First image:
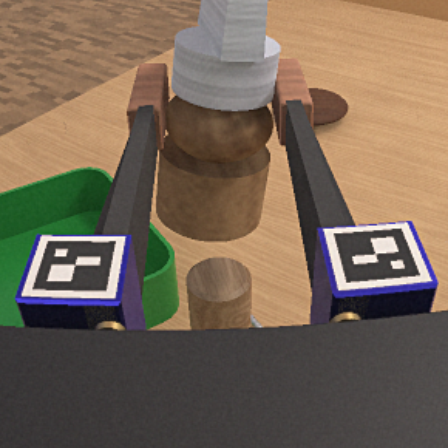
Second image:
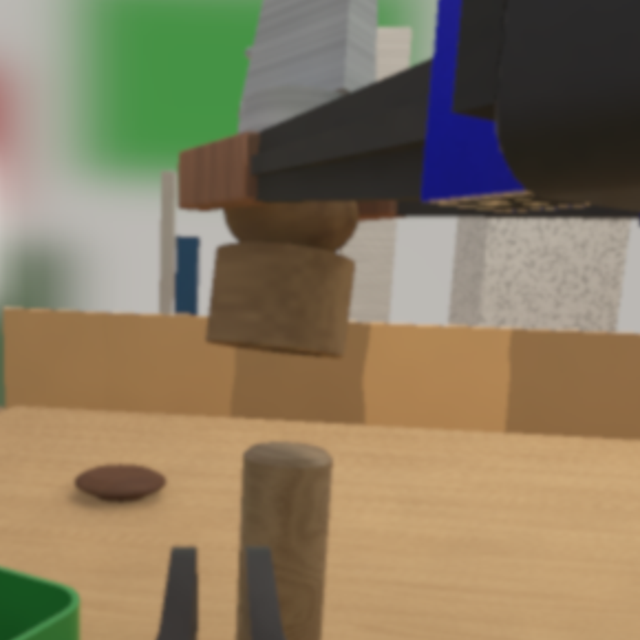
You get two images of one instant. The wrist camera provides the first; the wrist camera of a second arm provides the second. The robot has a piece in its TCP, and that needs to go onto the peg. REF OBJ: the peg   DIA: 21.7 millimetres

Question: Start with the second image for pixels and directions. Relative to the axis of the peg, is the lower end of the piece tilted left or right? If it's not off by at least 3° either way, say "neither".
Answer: Left

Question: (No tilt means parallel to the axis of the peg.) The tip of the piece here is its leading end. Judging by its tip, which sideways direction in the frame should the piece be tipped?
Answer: Right

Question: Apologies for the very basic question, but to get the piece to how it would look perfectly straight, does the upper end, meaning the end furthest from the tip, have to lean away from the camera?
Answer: No

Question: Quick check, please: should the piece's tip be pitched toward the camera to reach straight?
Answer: No
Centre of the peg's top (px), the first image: (218, 275)
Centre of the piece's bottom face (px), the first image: (208, 211)
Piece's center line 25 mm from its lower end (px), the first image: (216, 141)
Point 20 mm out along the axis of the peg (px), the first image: (216, 229)
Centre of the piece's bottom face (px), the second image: (273, 349)
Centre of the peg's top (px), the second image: (288, 450)
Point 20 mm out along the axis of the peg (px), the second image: (292, 367)
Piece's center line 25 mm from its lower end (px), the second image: (286, 244)
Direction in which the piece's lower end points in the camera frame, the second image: [-0.12, 0.99, 0.06]
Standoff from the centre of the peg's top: 24 mm
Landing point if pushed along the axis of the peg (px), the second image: (269, 446)
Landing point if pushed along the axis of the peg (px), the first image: (211, 266)

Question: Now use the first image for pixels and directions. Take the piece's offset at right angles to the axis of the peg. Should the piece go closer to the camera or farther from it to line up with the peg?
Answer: Closer

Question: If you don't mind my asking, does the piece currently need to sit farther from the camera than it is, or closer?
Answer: closer
